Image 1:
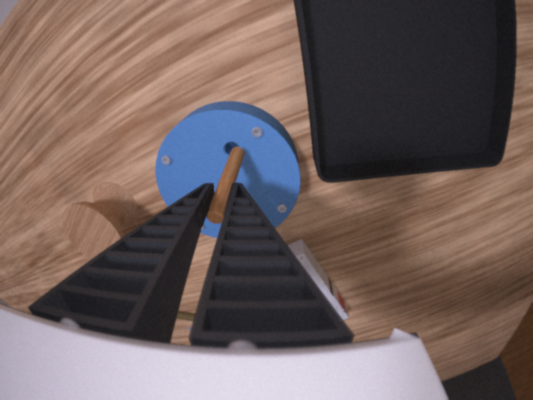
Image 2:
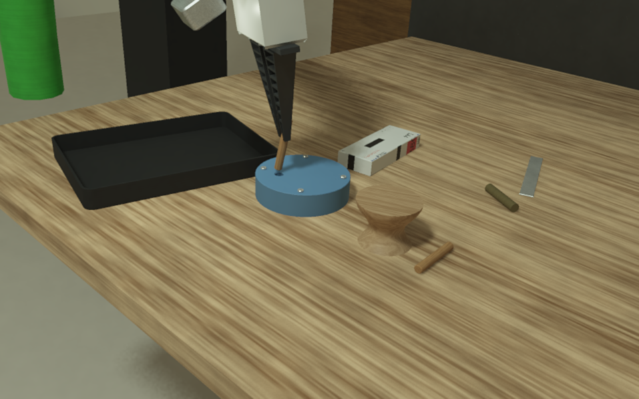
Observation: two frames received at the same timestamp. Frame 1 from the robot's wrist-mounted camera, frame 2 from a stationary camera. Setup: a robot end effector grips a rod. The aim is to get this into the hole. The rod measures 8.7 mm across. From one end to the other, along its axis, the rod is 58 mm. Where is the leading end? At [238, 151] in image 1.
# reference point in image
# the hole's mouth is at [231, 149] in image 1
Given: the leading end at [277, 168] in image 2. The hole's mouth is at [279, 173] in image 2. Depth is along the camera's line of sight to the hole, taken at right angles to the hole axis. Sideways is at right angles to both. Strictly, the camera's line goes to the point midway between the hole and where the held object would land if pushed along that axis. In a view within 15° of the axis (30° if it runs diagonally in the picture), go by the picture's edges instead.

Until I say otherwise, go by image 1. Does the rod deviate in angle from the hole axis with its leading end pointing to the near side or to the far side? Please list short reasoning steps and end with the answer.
Leading end at [238, 151]
50 mm back along its center line: [218, 206]
If it were straight, that would be at [224, 193]
The difference has a component of 14.8 px to the far side
At about 1.7 px/mm, that's 14.8 / 1.7 = 8.7 mm
Its rear end leans asin(8.7 / 50) = 10° that way, so its leading end points to the near side
Answer: Near side
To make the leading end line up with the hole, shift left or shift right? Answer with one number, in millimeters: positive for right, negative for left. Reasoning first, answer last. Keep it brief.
Leading end at [238, 151], hole at [231, 149]
Gap along the axis ≈ 3.8 mm
Pushed straight in, it lands at [238, 149]
Its miss has a component of 6.8 px right
Scale that way ≈ 1.55 px/mm
Offset = 6.8 / 1.55 = 4.4 mm
Answer: -4.4
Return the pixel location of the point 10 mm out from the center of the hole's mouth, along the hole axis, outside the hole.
[229, 155]
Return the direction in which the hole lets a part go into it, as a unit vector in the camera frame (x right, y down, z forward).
[0.04, -0.55, 0.84]
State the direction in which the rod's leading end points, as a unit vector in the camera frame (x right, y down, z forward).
[0.11, -0.67, 0.73]
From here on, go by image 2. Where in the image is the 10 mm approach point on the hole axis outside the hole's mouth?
[279, 165]
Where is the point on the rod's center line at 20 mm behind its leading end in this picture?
[281, 152]
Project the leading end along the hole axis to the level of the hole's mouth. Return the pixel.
[277, 172]
